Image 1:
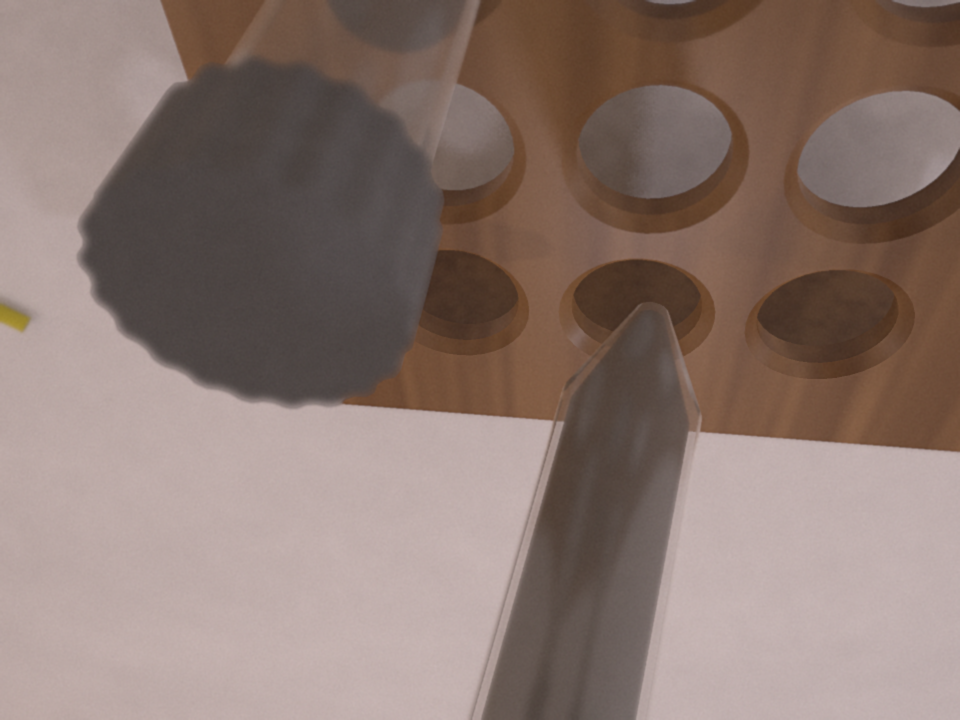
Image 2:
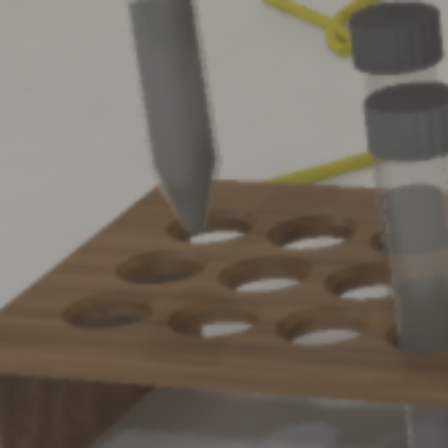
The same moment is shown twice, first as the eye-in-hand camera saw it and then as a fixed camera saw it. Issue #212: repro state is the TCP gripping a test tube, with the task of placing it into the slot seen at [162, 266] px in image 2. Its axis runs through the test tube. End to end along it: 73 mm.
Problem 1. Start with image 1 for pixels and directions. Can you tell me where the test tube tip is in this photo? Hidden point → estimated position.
(652, 312)
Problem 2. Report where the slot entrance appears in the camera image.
(635, 316)
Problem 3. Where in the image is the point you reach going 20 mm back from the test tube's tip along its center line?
(610, 493)
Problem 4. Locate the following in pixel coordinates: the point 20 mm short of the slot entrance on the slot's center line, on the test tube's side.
(631, 466)
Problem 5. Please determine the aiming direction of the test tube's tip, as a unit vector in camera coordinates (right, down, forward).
[0.29, -0.79, 0.54]
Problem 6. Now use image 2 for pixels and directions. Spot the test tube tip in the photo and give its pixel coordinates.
(195, 231)
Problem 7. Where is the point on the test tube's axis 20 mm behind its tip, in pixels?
(178, 117)
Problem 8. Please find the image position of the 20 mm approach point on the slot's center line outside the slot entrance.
(147, 158)
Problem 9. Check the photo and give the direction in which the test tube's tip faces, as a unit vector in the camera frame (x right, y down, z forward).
[0.13, 0.94, 0.30]
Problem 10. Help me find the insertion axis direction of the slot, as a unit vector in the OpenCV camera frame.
[0.09, 0.87, 0.48]
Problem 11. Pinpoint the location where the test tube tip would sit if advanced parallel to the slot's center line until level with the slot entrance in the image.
(201, 271)
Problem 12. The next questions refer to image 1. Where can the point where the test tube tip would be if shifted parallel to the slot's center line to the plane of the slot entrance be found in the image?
(652, 261)
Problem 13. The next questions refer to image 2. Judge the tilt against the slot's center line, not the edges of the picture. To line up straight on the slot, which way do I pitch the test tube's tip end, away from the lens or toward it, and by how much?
Away from the lens, 11°
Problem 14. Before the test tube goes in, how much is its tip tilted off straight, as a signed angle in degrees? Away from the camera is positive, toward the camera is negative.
-11°
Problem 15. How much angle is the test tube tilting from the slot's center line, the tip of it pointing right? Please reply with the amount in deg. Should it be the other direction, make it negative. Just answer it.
1
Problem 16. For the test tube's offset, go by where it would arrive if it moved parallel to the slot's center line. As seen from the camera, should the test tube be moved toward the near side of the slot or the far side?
far
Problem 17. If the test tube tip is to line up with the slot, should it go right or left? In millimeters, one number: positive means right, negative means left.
-6.6
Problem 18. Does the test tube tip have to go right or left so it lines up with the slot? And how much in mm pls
6.6 mm left
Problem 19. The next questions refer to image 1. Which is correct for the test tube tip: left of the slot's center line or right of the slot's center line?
right
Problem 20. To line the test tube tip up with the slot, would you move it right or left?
left
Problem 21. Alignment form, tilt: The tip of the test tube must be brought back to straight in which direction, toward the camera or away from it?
The tip must be brought back 6° away from the camera.
